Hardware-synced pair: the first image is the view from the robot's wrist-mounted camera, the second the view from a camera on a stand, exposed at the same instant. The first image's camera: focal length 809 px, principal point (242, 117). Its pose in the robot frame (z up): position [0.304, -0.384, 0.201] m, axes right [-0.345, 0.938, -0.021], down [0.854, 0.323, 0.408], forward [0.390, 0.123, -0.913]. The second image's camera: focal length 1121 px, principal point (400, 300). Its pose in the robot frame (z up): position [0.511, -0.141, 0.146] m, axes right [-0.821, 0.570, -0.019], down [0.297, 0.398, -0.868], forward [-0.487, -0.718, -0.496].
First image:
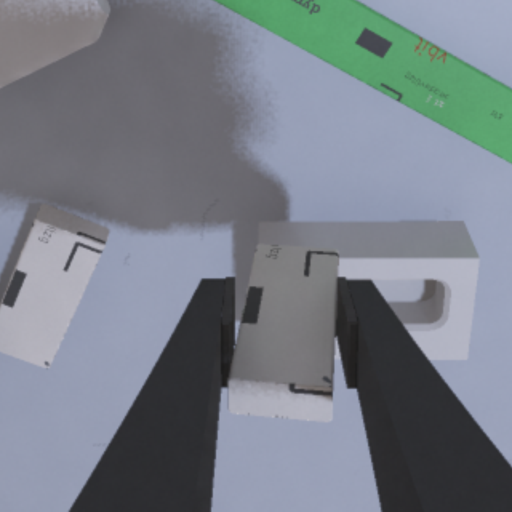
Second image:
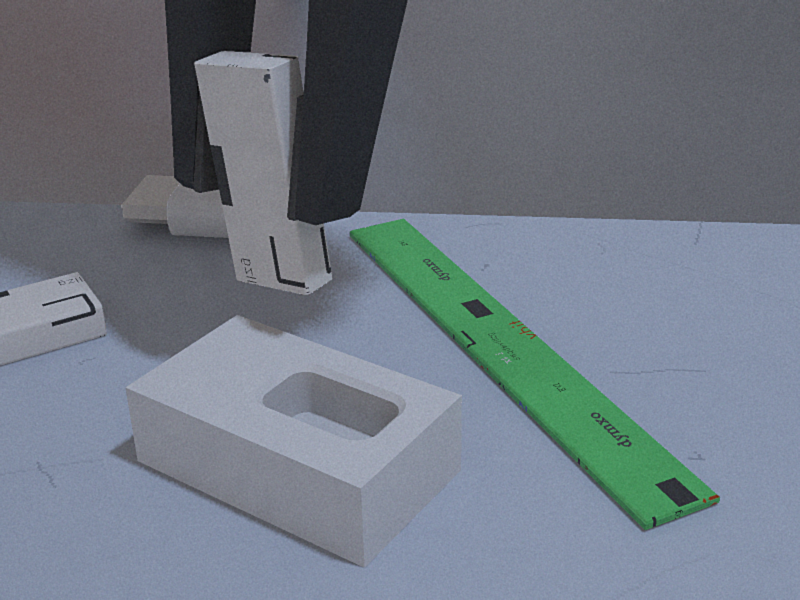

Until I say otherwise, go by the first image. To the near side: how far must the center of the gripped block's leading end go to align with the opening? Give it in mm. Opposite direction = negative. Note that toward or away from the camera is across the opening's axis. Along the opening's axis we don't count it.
-25.1
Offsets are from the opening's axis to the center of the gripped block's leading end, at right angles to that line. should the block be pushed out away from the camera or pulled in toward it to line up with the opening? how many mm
pushed out away from the camera, 25.1 mm
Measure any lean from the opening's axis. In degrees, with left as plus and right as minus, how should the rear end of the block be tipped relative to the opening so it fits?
-6°
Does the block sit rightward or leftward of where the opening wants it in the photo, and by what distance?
Leftward, 23.7 mm
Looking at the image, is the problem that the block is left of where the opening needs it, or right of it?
It's left of it.
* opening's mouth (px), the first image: (396, 305)
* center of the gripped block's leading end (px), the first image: (297, 261)
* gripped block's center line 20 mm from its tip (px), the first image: (291, 310)
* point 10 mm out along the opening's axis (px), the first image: (401, 328)
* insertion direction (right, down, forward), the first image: [0.02, -0.41, 0.91]
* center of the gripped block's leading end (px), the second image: (284, 279)
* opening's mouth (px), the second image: (329, 399)
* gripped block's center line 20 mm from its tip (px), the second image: (269, 194)
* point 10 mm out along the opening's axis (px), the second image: (327, 356)
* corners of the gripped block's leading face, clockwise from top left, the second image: (234, 280), (261, 263), (334, 278), (308, 296)
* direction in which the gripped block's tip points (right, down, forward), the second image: [0.11, 0.89, 0.44]
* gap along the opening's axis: 9.4 mm
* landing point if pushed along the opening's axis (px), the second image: (287, 316)
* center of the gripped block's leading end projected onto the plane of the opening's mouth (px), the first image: (295, 241)
